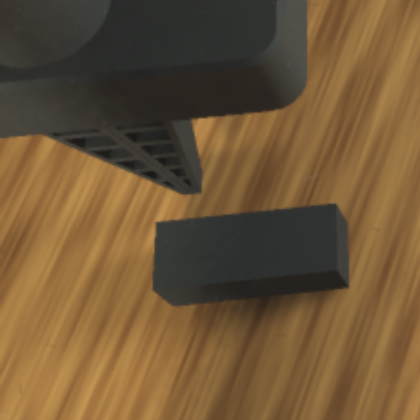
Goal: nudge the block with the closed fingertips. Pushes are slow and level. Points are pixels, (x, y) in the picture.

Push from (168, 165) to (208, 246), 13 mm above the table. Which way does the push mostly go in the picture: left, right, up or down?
down

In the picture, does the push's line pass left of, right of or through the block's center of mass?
Left of it

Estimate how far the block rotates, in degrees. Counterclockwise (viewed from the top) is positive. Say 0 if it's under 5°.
18
